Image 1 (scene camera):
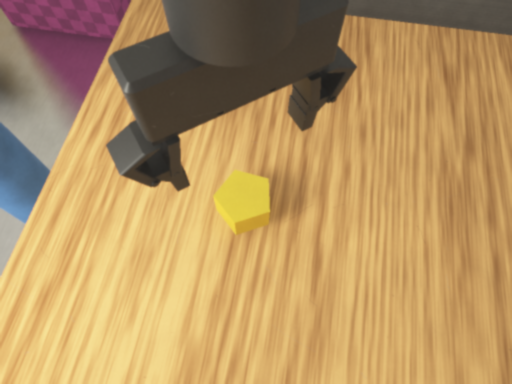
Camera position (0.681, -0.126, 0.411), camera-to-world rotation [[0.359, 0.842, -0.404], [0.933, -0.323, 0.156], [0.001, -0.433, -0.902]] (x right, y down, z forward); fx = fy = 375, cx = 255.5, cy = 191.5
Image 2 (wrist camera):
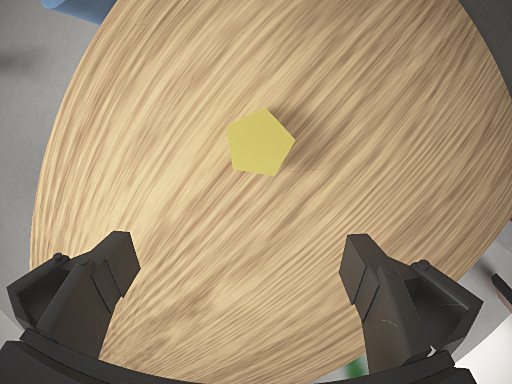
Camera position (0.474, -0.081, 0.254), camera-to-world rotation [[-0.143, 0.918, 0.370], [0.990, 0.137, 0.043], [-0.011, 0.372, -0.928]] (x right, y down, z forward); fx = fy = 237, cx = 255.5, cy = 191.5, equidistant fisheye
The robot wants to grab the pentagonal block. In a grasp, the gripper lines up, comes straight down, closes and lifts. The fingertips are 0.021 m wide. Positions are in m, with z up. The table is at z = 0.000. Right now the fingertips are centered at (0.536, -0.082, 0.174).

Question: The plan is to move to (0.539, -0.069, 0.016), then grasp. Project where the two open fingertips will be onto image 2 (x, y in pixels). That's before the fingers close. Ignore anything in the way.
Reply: (216, 165) and (304, 165)

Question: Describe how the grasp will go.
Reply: It's held firmly, and lifts cleanly.
